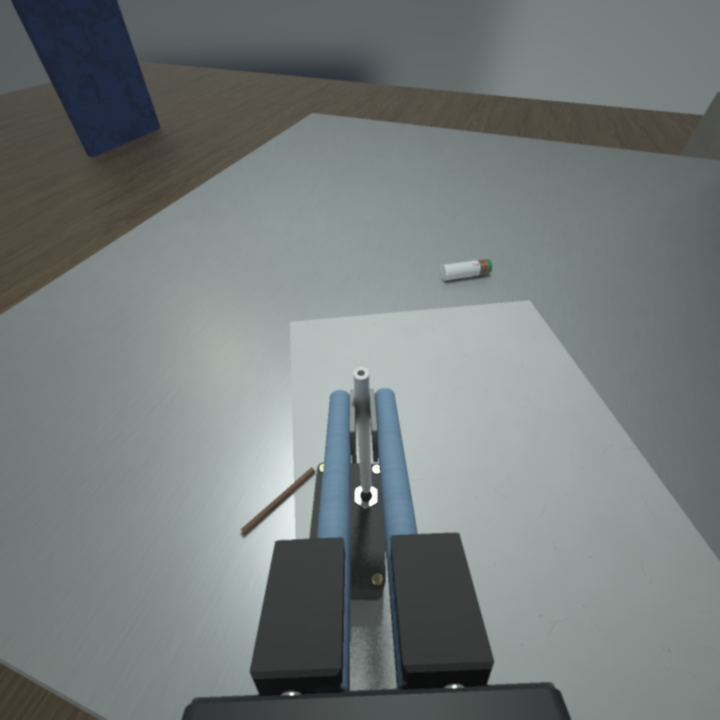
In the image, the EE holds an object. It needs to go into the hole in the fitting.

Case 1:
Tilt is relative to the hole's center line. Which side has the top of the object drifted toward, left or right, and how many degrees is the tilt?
Left, 2.4°

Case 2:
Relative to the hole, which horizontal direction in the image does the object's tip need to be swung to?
Left

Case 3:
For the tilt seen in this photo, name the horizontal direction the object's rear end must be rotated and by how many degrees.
Right, 2.4°

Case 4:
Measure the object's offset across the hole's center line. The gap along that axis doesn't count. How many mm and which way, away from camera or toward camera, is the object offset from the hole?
1.6 mm away from the camera.
